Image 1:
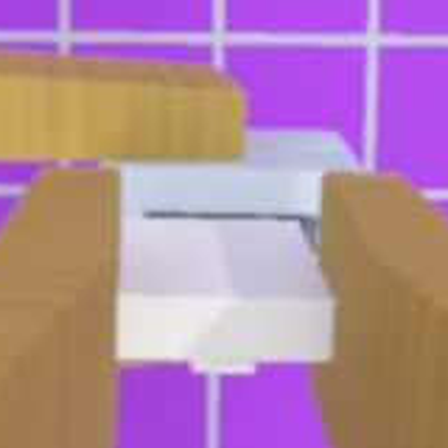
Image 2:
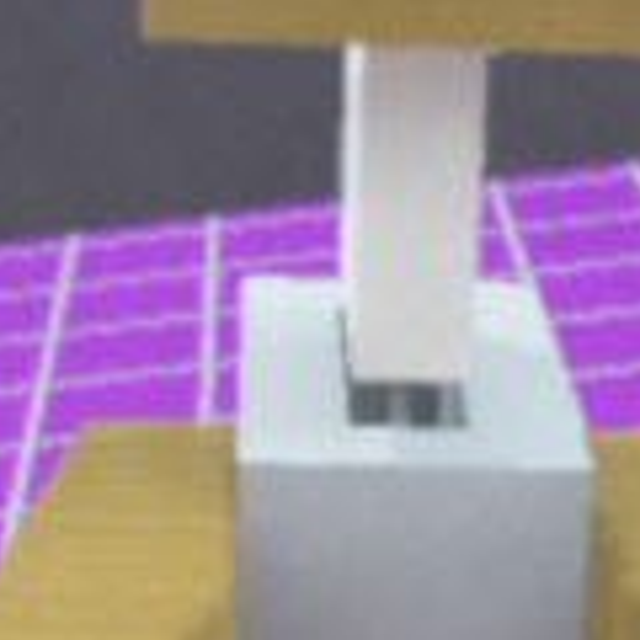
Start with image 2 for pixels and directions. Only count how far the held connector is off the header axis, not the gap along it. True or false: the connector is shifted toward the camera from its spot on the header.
True
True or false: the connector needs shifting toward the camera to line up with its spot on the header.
False
